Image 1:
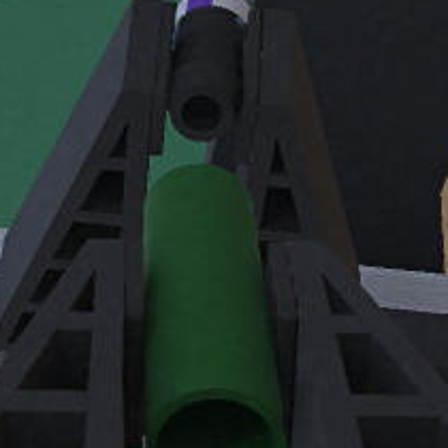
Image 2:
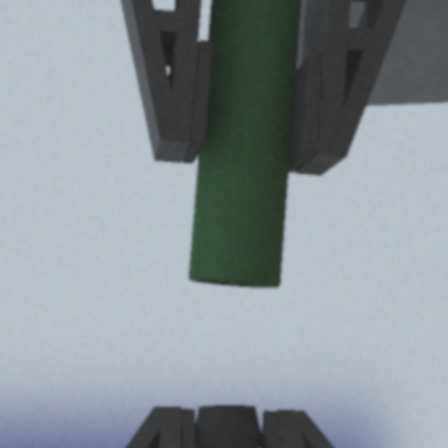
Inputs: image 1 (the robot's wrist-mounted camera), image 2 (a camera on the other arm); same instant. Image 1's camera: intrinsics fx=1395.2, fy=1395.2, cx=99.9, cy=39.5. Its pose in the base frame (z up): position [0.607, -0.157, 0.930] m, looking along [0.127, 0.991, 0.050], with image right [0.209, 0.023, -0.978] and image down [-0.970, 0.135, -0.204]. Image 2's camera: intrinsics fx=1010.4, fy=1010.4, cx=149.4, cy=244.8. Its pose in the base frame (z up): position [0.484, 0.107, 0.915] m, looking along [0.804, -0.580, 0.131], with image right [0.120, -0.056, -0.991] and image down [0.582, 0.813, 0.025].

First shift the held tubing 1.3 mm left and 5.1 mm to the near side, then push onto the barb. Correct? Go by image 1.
Not yet. Tilt the held tubing's tail end 6° left, pivoting on its leading end. Then make that move, and push it straight on.
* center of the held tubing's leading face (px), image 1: (198, 211)
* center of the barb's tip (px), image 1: (201, 113)
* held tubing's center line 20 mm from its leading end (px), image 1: (204, 297)
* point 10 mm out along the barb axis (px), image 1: (196, 145)
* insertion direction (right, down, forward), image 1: [0.12, -0.37, 0.92]
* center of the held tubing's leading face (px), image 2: (233, 284)
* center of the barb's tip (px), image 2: (227, 406)
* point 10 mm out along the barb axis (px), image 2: (225, 341)
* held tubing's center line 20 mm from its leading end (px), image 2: (244, 153)
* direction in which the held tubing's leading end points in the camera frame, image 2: [-0.08, 0.99, -0.09]
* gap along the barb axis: 18.5 mm
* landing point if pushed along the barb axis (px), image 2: (236, 408)
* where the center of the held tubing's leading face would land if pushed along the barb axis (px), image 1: (206, 147)

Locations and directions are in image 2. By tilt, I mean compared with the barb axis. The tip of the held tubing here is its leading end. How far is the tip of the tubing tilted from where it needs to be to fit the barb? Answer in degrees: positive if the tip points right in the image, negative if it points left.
-6°

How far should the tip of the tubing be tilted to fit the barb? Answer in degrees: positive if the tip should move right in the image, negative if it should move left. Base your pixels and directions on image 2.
+6°
